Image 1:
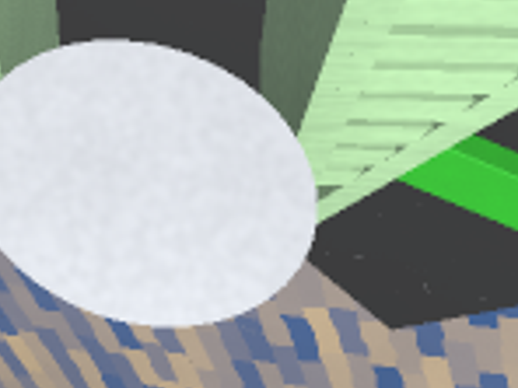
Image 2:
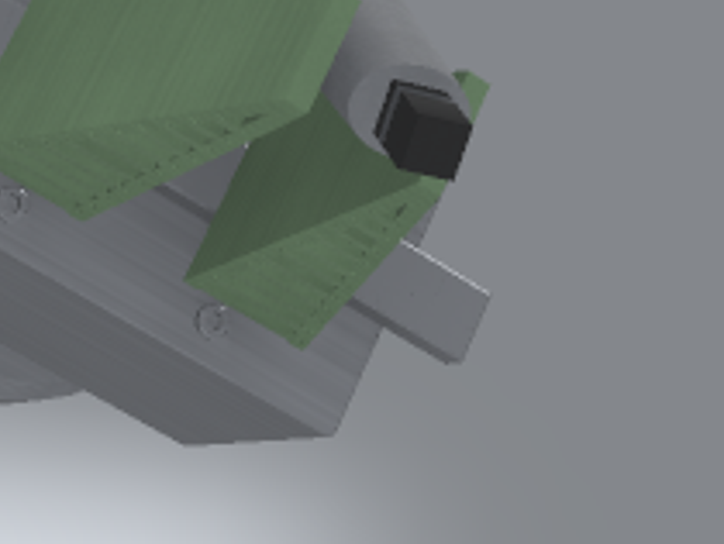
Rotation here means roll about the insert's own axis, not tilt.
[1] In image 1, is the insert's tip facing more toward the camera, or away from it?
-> Away

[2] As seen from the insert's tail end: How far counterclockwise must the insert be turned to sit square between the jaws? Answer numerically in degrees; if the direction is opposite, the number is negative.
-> +17

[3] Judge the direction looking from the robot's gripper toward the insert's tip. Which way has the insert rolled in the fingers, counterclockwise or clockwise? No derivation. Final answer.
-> Clockwise

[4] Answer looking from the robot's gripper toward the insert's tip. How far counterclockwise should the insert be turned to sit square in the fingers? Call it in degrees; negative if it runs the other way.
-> +17
